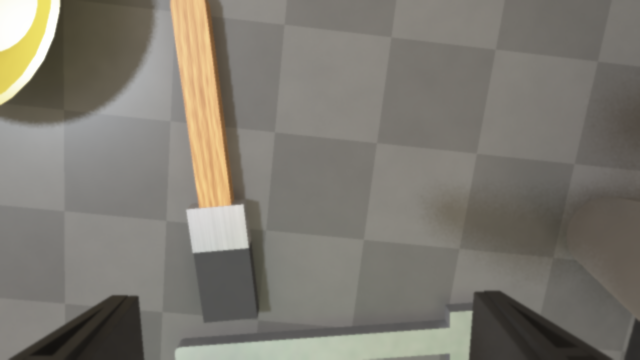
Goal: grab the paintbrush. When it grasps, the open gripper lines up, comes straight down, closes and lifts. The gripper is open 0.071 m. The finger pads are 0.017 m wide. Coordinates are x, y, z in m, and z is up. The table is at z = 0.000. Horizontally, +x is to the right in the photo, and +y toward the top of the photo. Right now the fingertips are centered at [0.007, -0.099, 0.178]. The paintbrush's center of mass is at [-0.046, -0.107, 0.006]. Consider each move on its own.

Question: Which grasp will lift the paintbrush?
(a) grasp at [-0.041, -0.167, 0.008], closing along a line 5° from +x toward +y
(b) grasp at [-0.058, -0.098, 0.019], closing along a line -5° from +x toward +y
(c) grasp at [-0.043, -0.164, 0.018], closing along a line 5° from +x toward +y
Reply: (a)

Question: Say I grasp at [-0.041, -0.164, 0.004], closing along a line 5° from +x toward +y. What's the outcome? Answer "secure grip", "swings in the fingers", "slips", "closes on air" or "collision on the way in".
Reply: secure grip

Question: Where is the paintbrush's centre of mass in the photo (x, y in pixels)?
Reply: [214, 188]

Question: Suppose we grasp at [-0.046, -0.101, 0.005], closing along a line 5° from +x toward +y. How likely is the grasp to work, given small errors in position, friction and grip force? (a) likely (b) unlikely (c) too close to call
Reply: a

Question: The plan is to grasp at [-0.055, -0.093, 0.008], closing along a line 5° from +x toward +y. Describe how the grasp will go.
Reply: It's held firmly, and lifts cleanly.

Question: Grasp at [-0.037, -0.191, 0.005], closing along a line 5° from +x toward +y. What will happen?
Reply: It's held firmly, and lifts cleanly.

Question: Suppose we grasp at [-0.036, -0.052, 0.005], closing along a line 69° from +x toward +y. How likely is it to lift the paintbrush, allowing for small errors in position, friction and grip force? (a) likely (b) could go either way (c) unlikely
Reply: c

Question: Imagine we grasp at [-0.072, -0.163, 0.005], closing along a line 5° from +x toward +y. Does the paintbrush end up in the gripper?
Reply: No

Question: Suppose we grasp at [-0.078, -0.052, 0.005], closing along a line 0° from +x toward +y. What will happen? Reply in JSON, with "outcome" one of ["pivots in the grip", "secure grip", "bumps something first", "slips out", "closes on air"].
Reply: {"outcome": "bumps something first"}
